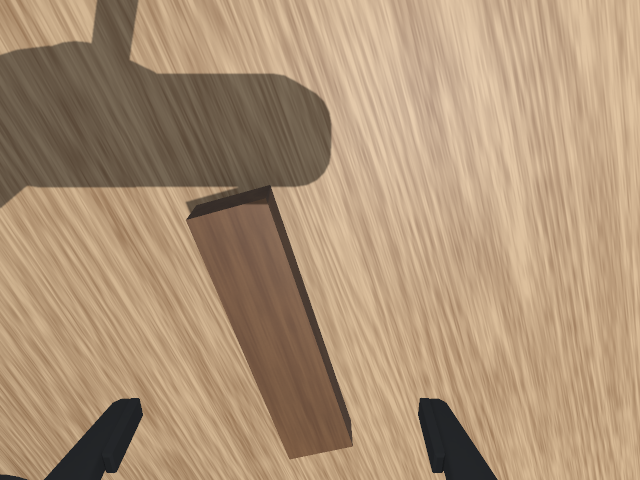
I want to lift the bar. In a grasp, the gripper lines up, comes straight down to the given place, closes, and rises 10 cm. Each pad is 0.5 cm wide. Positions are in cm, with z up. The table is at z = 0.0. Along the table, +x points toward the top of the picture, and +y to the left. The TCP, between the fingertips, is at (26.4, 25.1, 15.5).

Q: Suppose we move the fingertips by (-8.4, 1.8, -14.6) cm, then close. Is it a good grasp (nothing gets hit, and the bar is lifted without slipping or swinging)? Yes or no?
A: Yes

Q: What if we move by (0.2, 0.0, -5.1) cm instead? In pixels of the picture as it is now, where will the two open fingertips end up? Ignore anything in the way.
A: (195, 288) and (389, 288)

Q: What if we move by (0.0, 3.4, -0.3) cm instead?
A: (6, 397) and (276, 397)

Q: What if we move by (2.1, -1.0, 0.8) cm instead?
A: (163, 356) and (487, 356)

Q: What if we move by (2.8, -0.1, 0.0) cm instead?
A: (128, 303) and (436, 303)

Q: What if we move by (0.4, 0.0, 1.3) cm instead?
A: (117, 436) and (431, 436)
